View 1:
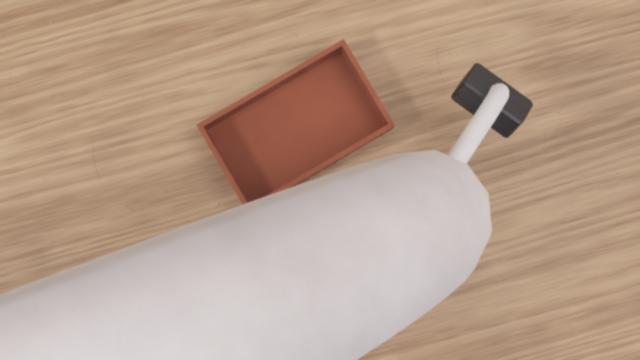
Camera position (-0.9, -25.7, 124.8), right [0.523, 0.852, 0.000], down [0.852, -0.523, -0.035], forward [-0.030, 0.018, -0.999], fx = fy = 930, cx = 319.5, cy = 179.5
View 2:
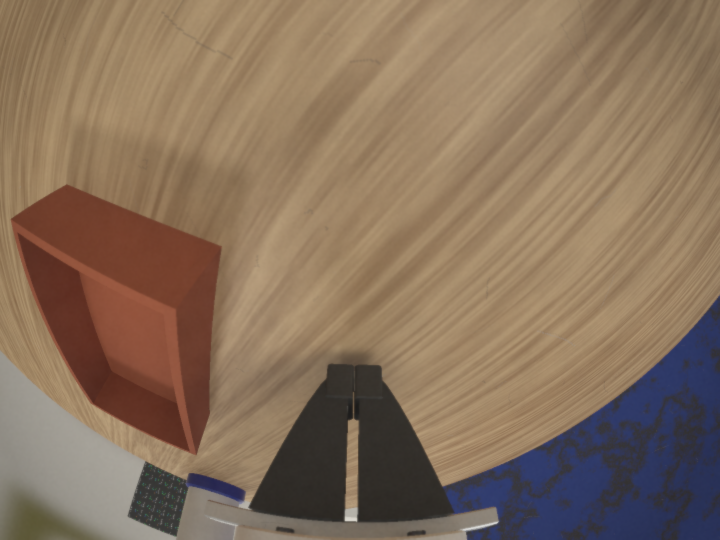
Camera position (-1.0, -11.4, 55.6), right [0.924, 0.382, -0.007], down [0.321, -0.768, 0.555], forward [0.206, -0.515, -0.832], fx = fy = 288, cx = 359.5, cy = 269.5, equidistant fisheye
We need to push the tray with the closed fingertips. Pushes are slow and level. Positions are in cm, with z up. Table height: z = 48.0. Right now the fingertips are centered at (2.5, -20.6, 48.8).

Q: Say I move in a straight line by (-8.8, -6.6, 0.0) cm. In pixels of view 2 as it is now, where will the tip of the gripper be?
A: (165, 387)

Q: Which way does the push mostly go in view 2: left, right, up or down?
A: left

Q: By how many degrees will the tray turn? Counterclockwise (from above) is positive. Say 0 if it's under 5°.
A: -30
